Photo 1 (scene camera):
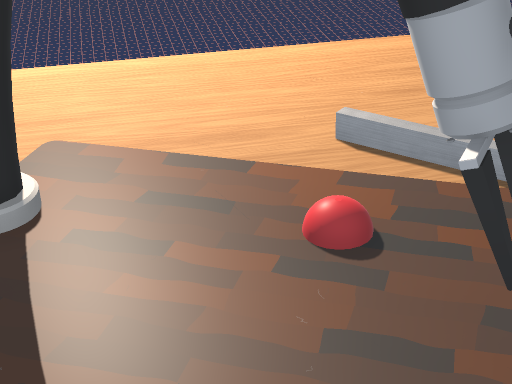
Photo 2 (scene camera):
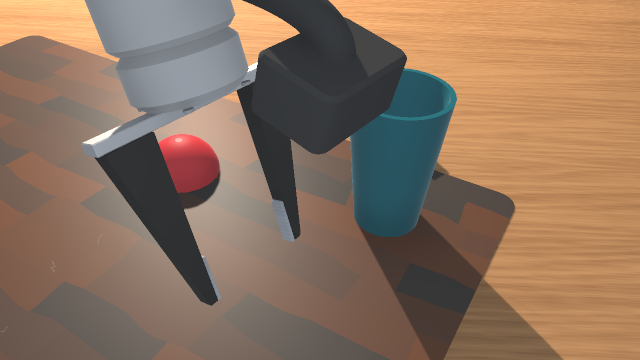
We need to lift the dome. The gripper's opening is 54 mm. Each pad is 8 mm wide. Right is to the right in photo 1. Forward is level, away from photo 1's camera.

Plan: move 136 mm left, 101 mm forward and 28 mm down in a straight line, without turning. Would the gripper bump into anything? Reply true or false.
true
